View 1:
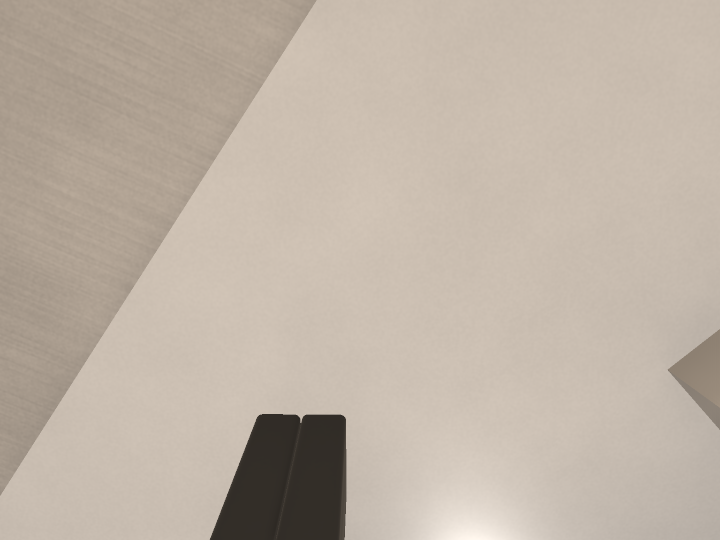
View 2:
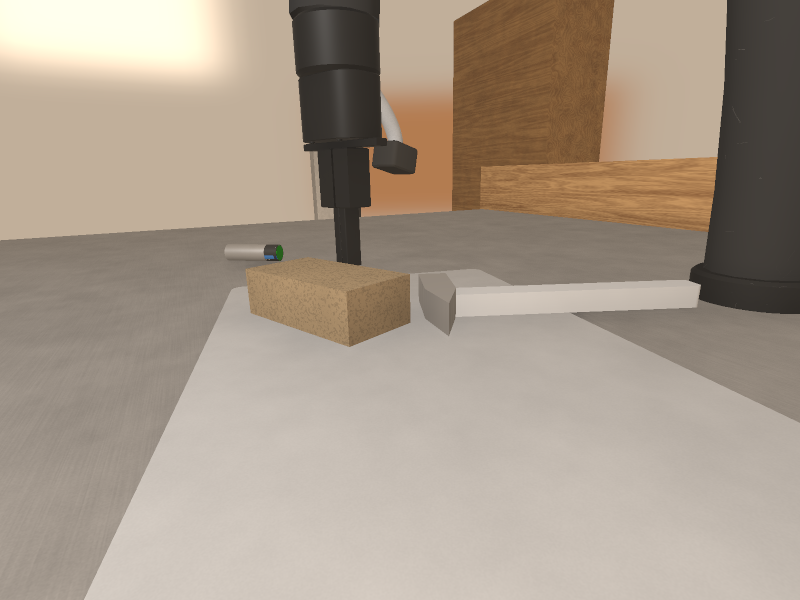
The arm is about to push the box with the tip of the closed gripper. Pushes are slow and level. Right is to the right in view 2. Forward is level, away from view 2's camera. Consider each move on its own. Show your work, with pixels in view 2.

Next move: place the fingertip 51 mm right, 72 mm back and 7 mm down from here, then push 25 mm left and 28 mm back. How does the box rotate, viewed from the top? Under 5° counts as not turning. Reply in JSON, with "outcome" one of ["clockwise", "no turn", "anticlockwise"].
Center of mass: (325, 294)
Path: (405, 291) to (371, 302)
Looking along the push, its line passes 36 mm left of the center of mass.
Pushing on the left turns it clockwise.
Answer: {"outcome": "clockwise"}

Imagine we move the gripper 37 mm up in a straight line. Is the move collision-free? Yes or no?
Path of the gripper's tip: (349, 265) to (347, 224)
Height above the table: 22 mm to 60 mm
Nothing is in the way.
Answer: Yes

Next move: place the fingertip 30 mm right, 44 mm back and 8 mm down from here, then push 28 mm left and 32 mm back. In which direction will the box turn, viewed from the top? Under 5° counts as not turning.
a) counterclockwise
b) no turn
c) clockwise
Center of mass: (325, 294)
Path: (379, 284) to (341, 295)
Looking along the push, its line passes 1 mm left of the center of mass.
That leaves almost no lever to turn it.
Answer: b

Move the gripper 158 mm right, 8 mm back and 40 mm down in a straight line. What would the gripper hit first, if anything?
Path of the gripper's tip: (349, 265) to (521, 305)
Height above the table: 22 mm to -18 mm
After 91 mm, a finger hits the table at (457, 287).
Answer: The table

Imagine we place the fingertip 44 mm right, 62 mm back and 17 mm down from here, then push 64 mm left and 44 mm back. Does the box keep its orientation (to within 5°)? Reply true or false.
Center of mass: (325, 294)
Path: (396, 300) to (305, 319)
Looking along the push, its line passes 10 mm left of the center of mass.
Pushing on the left turns it clockwise.
Answer: false

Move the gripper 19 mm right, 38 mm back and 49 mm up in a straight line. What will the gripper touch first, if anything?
Path of the gripper's tip: (349, 265) to (364, 214)
Height above the table: 22 mm to 71 mm
Nothing is in the way.
Answer: Nothing

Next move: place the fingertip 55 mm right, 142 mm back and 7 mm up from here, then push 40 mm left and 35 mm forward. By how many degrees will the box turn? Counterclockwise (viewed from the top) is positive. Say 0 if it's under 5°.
Center of mass: (325, 294)
Path: (413, 298) to (353, 286)
The line of the push goes through the center of mass.
That leaves almost no lever to turn it.
Answer: 0

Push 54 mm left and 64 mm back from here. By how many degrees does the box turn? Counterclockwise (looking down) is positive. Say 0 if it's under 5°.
Center of mass: (325, 294)
Path: (349, 265) to (270, 283)
Looking along the push, its line passes 49 mm right of the center of mass.
Pushing on the right turns it counterclockwise.
Answer: 35
